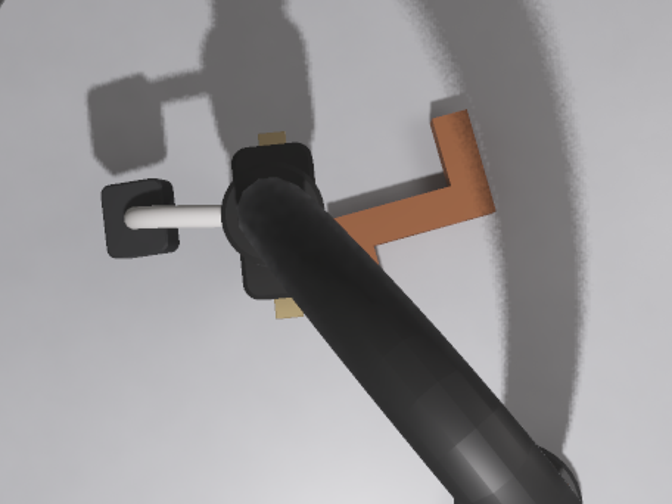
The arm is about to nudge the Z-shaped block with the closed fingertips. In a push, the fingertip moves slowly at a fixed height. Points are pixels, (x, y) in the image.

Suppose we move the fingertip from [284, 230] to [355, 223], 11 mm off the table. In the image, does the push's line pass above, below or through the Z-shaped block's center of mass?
Through it

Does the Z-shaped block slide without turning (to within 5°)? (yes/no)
yes
